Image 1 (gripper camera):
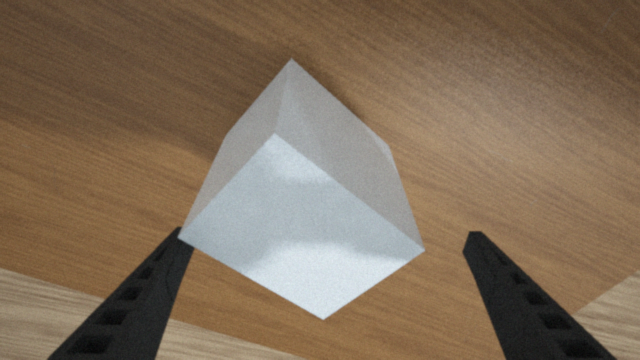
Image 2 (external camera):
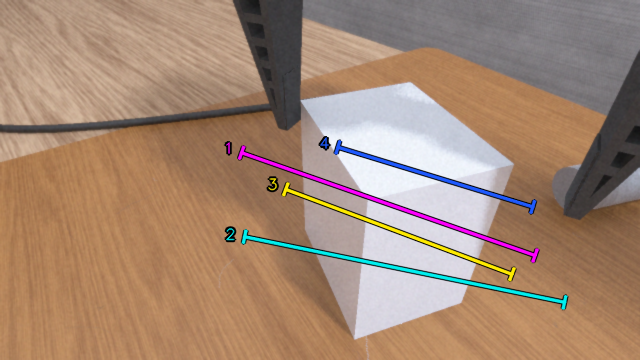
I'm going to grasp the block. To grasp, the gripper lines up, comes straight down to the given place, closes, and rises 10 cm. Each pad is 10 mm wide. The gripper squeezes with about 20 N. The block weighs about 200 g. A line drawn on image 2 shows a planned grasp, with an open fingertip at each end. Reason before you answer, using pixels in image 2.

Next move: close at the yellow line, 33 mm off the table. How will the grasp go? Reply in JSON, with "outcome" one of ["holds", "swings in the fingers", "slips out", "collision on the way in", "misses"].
Open fingertips: (285, 189) and (511, 274)
Way in: clear.
The fingers overlap it by 40 mm from their tips.
Width at the pads: 78 mm
Once gripped, the pads press on it about 5° from head-on.
Weight: about 200 g
Center of mass: (383, 205), 7 mm horizontally from the middle of where it's gripped
The pads can hold that.
Answer: {"outcome": "holds"}
